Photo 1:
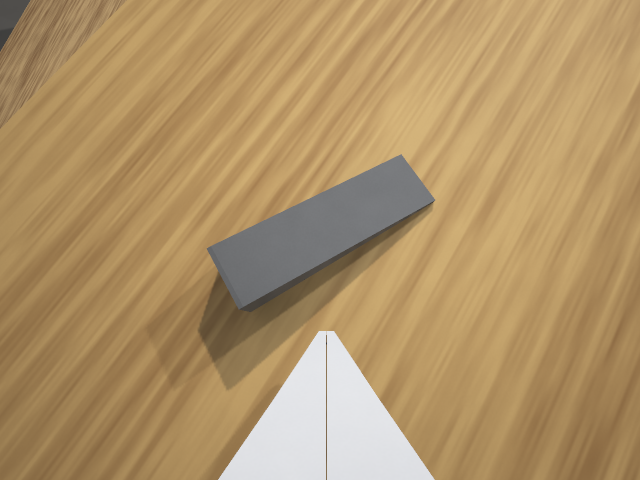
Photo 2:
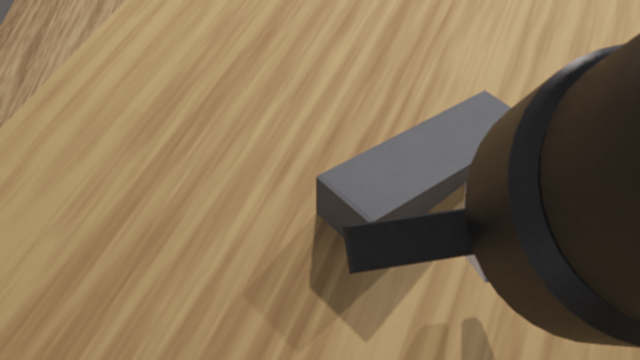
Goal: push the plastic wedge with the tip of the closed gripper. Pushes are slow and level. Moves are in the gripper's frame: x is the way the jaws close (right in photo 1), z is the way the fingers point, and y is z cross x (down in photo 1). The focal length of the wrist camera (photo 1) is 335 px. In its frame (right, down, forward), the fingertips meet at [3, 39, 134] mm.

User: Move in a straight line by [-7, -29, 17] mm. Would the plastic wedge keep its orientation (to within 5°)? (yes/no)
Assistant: yes
